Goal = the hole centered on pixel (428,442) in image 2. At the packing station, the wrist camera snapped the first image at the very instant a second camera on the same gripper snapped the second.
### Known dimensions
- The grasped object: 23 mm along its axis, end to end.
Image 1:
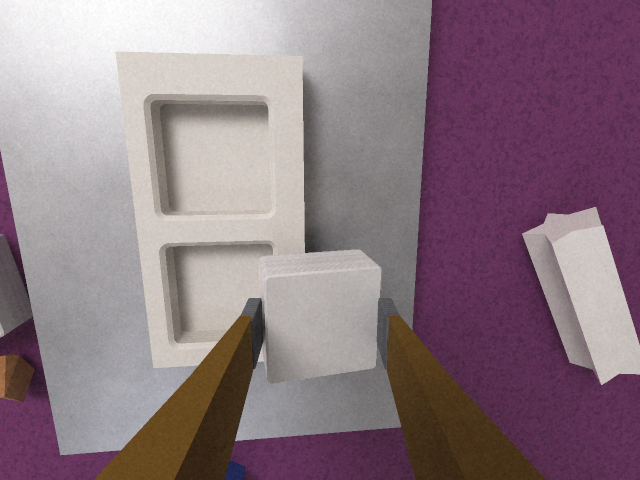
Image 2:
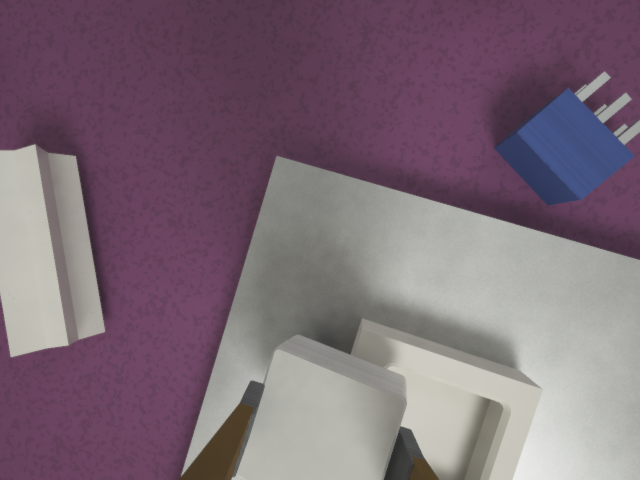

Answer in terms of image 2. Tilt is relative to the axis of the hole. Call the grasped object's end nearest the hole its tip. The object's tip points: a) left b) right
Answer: b

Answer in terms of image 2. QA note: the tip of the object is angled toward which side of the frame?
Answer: Right

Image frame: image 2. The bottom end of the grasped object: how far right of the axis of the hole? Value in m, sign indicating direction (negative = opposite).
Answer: -0.0357

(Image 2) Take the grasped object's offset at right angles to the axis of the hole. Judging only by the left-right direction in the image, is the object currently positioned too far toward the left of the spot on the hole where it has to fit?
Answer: Yes

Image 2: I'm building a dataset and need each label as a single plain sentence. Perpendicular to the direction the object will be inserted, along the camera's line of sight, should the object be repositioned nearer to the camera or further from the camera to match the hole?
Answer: It should be repositioned further from the camera.

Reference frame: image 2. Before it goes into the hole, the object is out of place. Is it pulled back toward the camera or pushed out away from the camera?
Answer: Pulled back

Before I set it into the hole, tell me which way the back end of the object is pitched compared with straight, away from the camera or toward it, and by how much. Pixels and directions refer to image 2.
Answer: Toward the camera by 6°

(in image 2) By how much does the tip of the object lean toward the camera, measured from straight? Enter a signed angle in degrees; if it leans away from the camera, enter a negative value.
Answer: -6°

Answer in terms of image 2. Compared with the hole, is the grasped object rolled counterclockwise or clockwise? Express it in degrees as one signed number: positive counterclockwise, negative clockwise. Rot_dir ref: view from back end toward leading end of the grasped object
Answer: 0

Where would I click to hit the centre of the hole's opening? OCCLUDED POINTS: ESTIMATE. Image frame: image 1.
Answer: (222, 296)

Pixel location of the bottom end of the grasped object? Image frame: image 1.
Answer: (311, 300)

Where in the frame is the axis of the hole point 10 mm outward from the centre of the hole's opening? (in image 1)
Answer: (218, 305)

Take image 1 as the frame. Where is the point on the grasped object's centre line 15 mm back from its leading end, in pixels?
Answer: (319, 316)

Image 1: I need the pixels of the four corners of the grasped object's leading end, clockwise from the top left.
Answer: (259, 257), (360, 250), (356, 338), (263, 350)

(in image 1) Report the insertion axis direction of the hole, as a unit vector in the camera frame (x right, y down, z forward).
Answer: [-0.11, -0.23, 0.97]

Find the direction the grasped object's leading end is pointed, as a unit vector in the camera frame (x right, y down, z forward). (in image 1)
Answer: [-0.24, -0.27, 0.93]

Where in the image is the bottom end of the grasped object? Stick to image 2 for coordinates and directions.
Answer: (331, 410)

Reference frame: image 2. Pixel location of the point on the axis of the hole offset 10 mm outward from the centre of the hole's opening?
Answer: (434, 458)

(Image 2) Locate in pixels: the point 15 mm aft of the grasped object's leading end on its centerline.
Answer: (322, 427)

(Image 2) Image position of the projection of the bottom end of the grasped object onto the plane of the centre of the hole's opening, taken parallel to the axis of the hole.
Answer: (332, 403)

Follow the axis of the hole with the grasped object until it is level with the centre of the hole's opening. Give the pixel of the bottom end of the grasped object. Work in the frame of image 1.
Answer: (310, 295)

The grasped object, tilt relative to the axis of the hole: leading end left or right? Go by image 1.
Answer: Left
